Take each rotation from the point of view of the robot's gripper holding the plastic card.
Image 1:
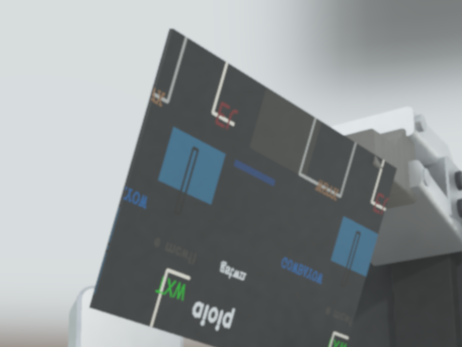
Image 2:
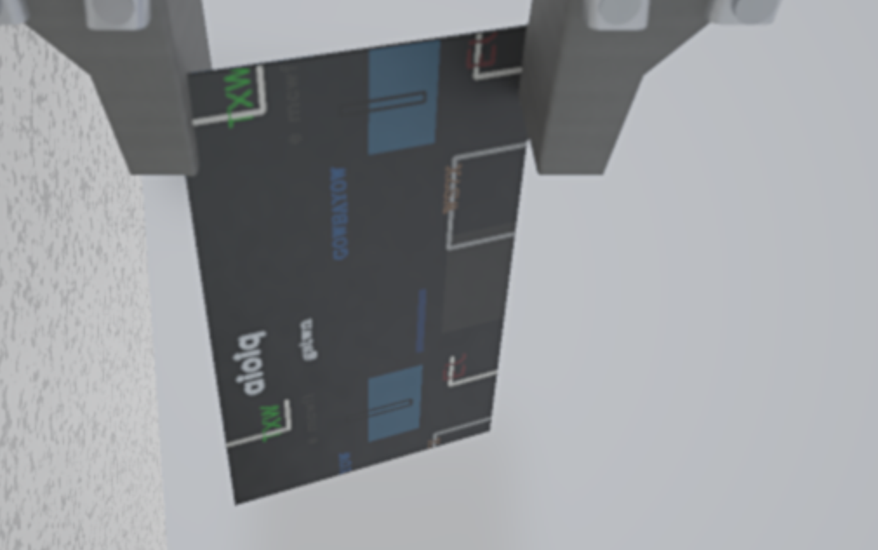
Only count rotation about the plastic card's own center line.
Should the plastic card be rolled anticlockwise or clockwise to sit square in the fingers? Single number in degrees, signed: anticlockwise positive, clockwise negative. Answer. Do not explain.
-21
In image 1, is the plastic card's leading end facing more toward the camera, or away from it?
Toward
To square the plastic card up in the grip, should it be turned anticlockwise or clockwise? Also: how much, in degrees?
Clockwise, 21°
